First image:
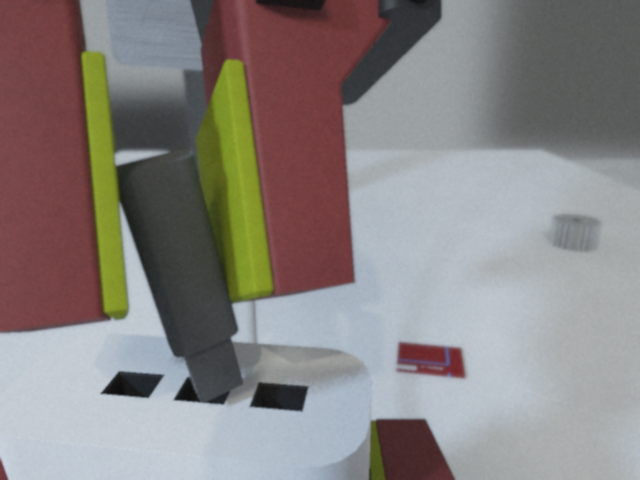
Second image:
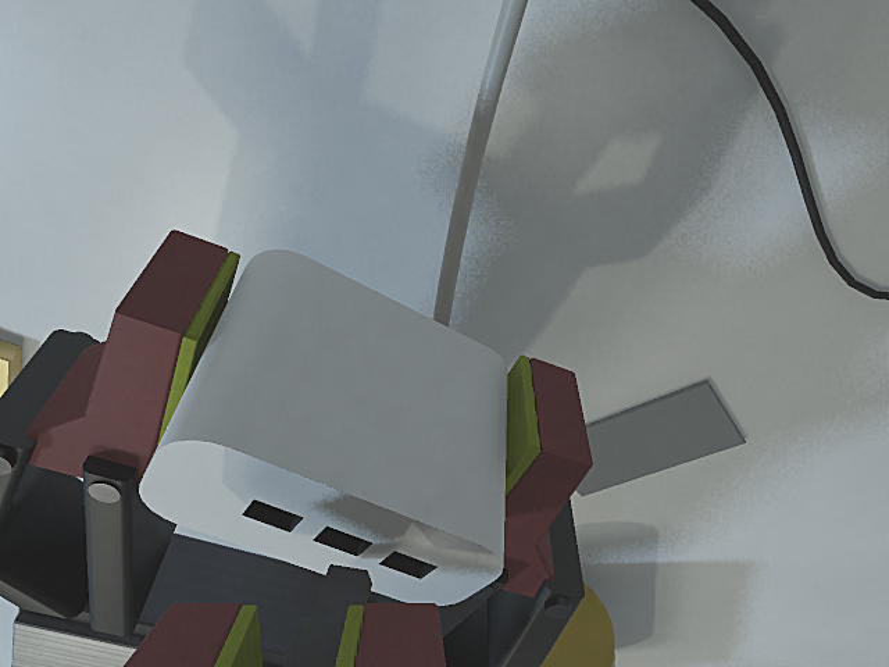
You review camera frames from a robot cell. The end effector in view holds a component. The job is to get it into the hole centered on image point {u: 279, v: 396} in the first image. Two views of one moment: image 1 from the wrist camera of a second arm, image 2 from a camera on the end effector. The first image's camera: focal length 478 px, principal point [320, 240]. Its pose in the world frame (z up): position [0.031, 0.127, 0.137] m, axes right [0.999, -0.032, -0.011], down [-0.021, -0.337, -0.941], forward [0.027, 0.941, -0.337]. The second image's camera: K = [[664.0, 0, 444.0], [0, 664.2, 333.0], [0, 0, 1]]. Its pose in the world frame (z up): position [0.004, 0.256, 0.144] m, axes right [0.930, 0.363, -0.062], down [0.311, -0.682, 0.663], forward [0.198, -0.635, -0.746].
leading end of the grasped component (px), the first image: [218, 386]
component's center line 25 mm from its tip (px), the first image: [160, 191]
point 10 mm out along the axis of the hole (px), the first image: [275, 327]
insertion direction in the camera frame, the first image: [0.02, 0.92, 0.38]
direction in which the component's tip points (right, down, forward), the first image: [0.14, 0.90, 0.42]
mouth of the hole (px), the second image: [408, 565]
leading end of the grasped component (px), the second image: [351, 573]
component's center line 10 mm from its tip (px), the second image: [325, 650]
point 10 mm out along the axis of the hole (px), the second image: [397, 641]
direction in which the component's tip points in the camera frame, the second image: [0.22, -0.67, 0.71]
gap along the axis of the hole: 3 mm
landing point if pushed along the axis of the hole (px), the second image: [355, 554]
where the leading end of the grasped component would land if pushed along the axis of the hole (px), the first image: [220, 403]
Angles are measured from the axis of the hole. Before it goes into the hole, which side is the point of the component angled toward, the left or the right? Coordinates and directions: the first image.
It's angled toward the right.
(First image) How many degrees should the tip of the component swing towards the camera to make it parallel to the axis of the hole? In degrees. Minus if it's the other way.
+1.1
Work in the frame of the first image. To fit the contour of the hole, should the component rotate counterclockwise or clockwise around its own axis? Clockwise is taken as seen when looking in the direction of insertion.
clockwise
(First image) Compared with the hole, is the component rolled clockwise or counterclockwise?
counterclockwise
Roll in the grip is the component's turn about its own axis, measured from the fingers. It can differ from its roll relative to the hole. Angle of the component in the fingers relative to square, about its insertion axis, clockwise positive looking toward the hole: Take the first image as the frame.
-5.7°
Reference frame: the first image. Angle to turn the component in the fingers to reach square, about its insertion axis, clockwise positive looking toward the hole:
+5.7°
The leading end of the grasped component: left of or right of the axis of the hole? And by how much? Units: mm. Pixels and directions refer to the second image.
left, 7 mm
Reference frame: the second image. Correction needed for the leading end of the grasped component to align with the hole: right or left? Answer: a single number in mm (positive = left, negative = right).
-7
